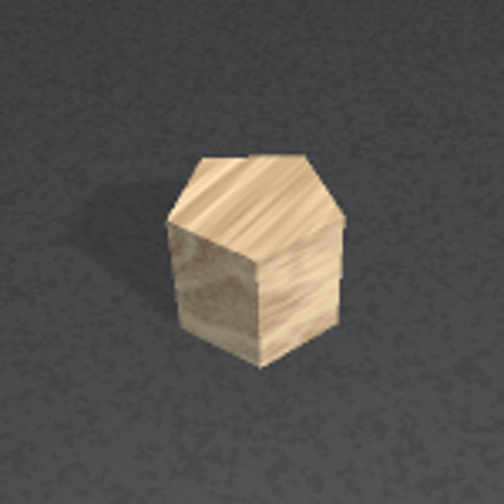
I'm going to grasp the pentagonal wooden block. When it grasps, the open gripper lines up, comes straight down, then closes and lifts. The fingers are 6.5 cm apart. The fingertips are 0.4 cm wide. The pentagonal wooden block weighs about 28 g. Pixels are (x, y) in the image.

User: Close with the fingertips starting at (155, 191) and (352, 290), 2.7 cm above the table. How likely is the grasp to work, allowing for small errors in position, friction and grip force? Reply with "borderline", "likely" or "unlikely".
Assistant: likely
